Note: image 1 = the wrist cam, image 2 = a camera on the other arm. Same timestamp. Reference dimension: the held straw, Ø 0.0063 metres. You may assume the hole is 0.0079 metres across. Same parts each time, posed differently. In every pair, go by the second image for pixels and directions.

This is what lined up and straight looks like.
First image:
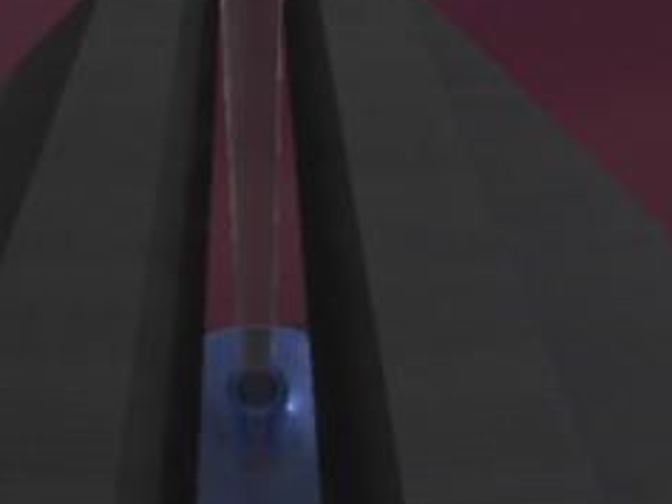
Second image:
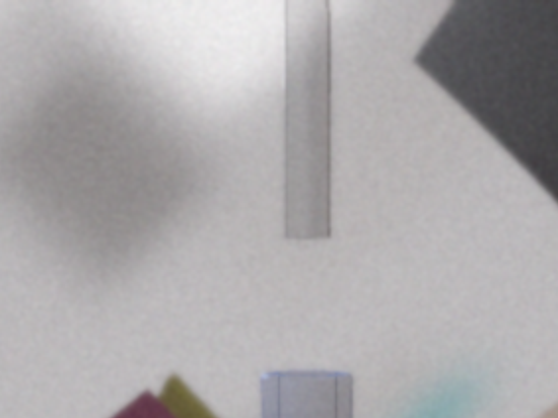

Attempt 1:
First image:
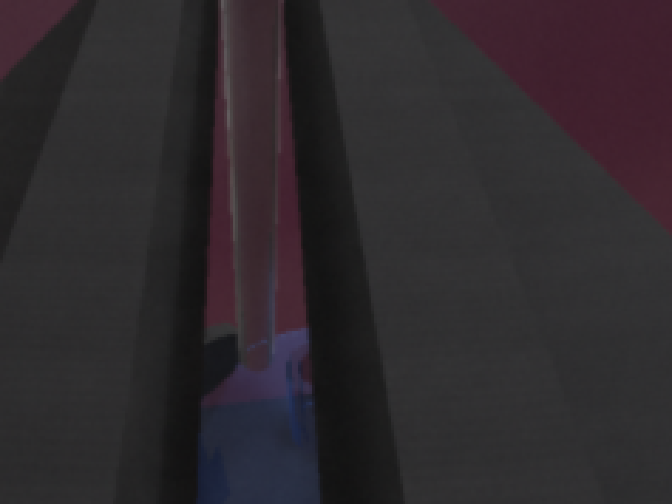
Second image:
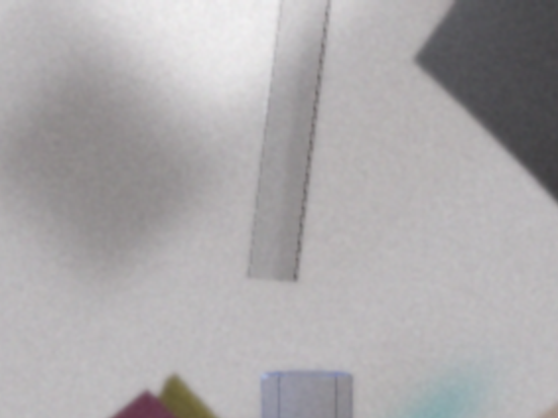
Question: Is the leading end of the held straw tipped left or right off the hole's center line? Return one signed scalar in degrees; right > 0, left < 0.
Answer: -6
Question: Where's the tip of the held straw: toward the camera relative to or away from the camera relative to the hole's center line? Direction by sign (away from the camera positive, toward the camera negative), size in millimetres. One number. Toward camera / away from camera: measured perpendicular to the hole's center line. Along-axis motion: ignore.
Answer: -10.6
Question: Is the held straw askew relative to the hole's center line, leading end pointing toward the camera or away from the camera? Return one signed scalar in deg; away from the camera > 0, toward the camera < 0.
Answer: 1
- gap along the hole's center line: 12.3 mm

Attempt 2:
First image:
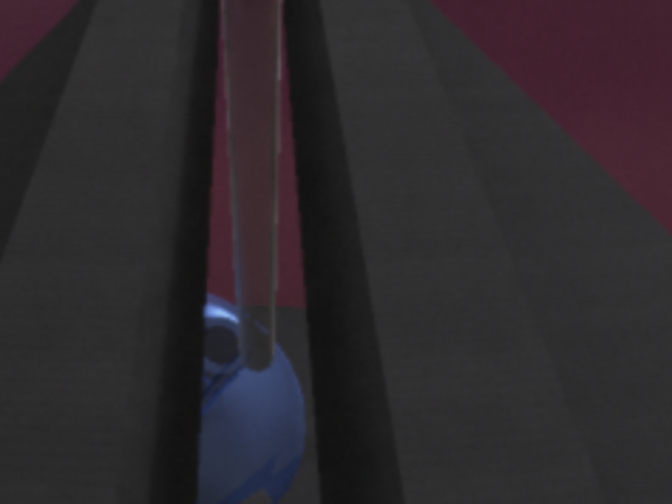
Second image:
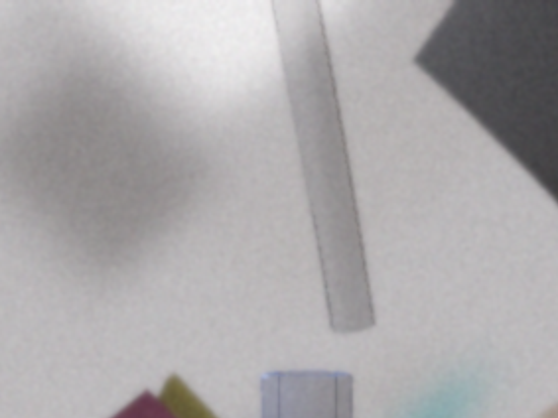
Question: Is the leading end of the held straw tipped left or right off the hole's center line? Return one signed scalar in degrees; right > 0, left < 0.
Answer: 10
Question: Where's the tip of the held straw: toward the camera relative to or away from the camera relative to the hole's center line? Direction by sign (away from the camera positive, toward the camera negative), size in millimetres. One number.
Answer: 1.9
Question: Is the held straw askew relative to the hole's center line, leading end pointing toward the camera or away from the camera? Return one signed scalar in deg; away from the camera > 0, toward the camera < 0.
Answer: 14
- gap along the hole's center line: 6.3 mm

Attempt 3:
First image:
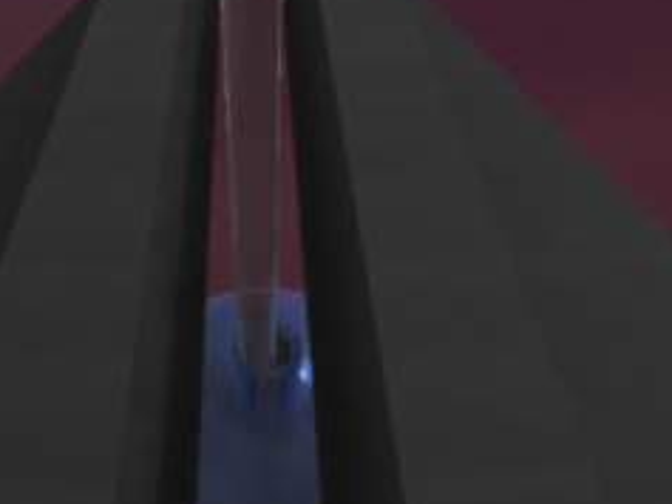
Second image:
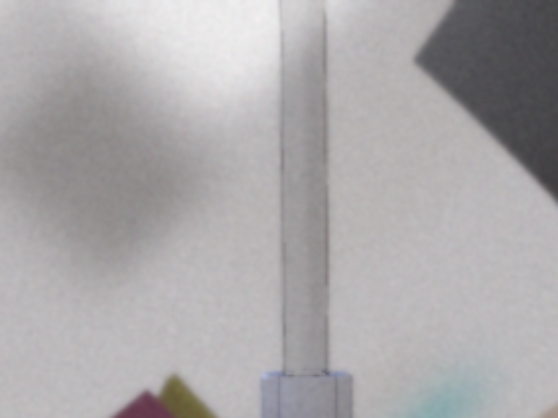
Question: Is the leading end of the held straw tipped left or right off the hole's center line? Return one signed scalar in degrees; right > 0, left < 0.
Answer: 1
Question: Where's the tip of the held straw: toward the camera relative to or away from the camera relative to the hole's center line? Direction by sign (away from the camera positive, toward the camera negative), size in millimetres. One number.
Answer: -2.6
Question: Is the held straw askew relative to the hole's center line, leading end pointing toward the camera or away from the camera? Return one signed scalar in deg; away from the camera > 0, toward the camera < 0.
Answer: 0
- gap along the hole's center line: 0.2 mm

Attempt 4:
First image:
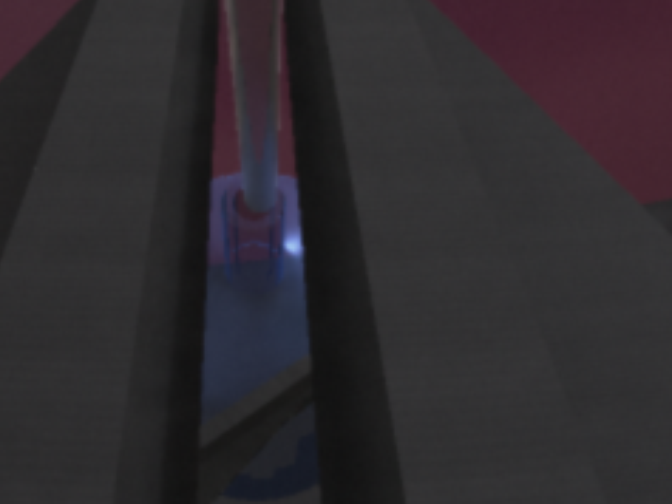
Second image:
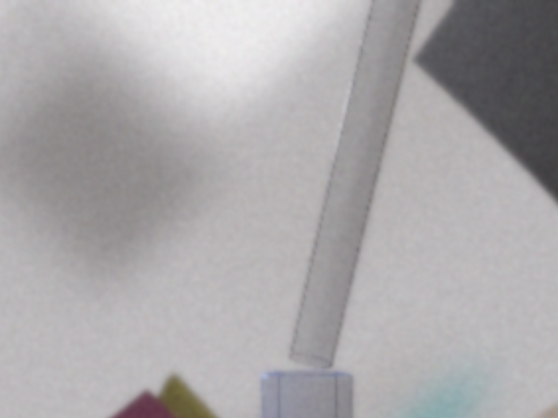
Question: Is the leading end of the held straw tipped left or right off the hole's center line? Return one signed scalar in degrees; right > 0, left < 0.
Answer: -12
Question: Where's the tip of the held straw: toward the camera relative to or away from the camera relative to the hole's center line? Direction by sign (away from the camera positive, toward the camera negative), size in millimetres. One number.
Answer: 1.3
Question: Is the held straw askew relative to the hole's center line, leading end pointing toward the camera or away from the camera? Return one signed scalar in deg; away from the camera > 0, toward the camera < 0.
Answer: 10
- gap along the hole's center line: 1.6 mm

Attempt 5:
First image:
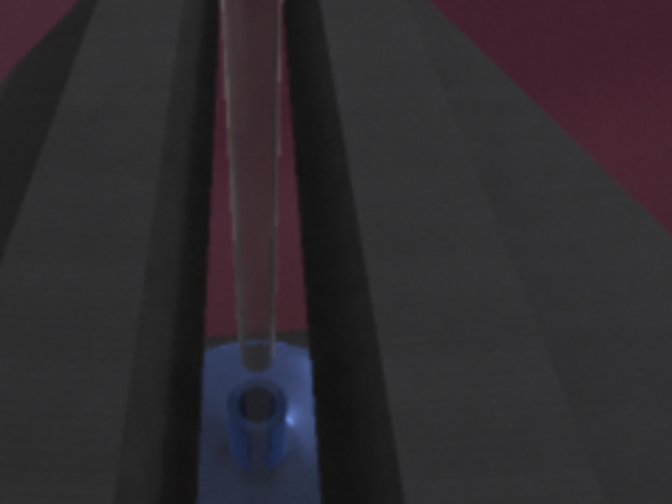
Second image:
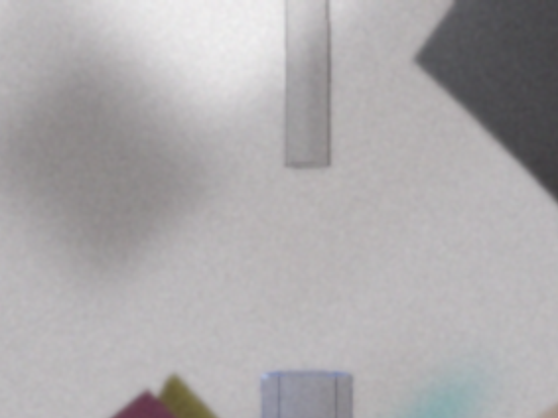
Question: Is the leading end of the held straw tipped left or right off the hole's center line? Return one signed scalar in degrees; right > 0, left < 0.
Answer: 0
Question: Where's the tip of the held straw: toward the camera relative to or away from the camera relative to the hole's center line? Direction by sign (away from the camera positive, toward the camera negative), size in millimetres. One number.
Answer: 0.0
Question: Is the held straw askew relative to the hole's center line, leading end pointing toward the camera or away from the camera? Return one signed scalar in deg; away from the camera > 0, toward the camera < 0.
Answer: 0
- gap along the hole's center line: 28.4 mm
